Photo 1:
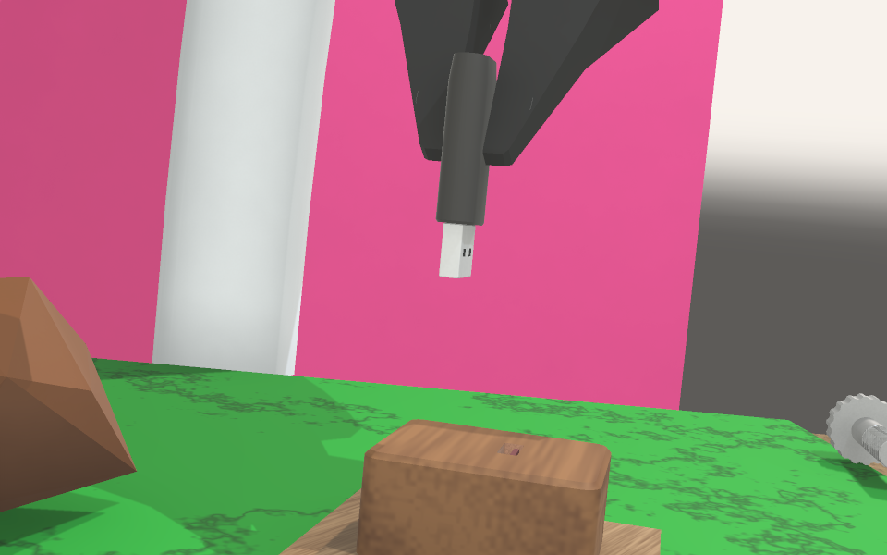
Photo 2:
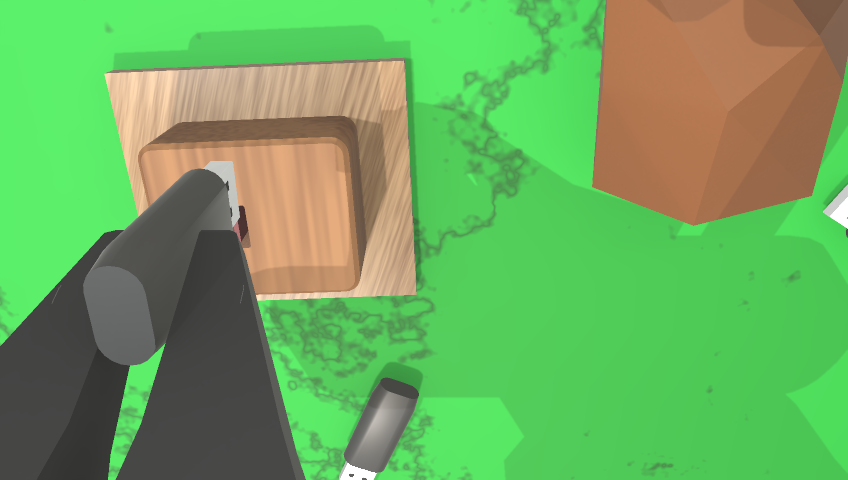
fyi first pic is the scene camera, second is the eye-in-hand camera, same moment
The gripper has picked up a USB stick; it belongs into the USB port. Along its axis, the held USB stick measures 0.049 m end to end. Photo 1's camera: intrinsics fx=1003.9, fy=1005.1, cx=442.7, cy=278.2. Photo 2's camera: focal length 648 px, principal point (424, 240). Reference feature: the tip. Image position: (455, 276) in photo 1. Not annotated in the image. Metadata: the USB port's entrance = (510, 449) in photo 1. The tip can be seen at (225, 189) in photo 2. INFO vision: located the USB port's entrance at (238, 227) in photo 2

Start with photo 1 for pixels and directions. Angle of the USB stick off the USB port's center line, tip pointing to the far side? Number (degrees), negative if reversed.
0.0
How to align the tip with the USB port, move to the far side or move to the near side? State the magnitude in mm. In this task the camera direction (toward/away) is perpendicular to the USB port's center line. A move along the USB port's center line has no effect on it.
far side, 23.4 mm
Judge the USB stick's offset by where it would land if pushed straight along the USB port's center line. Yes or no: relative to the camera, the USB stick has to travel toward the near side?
No
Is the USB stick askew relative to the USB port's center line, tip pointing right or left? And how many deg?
0.0°
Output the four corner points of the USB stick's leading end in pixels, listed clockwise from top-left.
(438, 276), (452, 274), (471, 276), (458, 278)
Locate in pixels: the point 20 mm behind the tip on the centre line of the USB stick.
(463, 188)
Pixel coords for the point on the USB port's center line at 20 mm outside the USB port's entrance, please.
(518, 370)
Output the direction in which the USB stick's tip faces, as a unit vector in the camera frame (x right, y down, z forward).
[-0.09, 0.99, 0.06]
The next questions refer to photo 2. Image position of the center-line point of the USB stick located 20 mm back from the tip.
(192, 229)
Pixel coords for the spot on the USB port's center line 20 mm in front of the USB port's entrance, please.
(217, 258)
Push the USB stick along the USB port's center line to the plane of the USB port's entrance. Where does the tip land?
(272, 133)
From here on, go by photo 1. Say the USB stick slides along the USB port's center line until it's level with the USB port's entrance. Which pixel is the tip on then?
(437, 464)
